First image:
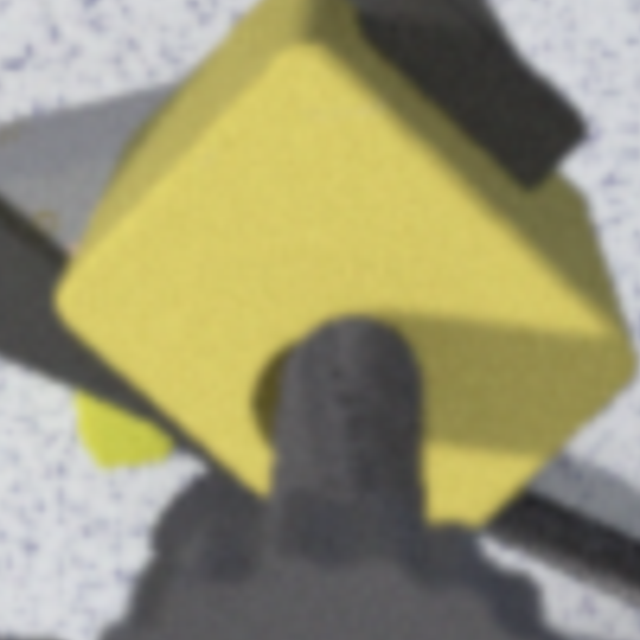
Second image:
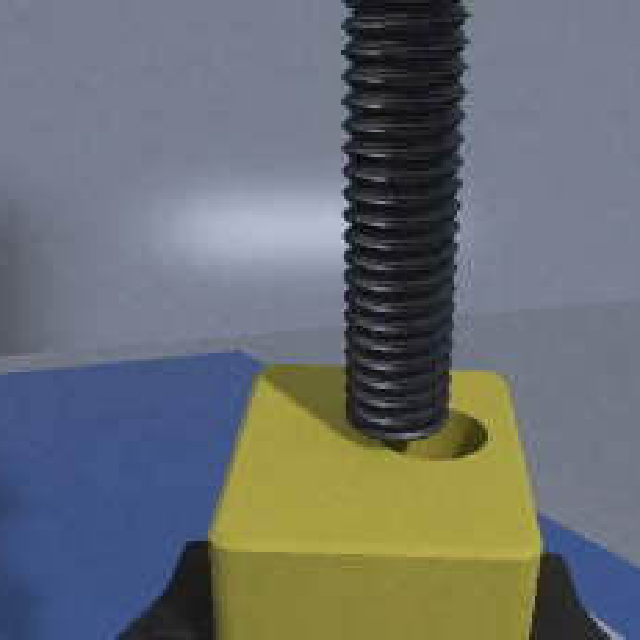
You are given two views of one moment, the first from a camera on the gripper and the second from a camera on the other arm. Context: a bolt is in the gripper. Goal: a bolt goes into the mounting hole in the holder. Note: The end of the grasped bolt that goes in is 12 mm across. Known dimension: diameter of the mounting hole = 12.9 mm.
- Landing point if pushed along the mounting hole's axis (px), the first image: (354, 370)
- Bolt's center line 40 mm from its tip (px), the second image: (405, 36)
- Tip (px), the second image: (397, 417)
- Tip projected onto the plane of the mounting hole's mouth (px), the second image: (396, 432)
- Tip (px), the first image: (354, 377)
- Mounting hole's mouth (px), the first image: (324, 404)
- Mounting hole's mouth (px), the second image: (431, 432)
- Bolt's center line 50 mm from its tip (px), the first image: (340, 613)
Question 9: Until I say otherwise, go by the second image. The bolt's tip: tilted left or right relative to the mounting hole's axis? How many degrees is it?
Right, 1°
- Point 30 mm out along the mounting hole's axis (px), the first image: (316, 547)
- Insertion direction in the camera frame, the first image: [0.02, -0.39, 0.92]
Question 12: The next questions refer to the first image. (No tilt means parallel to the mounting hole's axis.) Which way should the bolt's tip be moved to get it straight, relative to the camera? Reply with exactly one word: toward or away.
toward
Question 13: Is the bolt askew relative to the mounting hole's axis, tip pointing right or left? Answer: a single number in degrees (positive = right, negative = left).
1
